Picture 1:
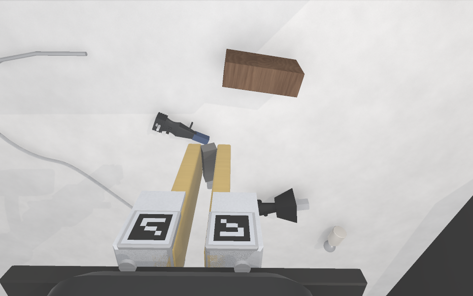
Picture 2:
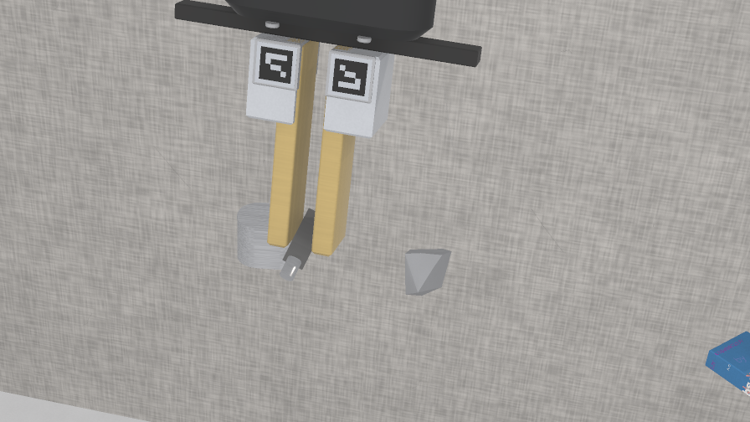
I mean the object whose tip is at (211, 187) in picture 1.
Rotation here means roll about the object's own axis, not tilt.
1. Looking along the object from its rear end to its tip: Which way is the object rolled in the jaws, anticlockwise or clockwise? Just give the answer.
anticlockwise

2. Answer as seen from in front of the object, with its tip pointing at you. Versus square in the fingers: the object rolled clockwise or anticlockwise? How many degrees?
21° clockwise

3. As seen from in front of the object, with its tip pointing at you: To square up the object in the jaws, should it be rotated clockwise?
no
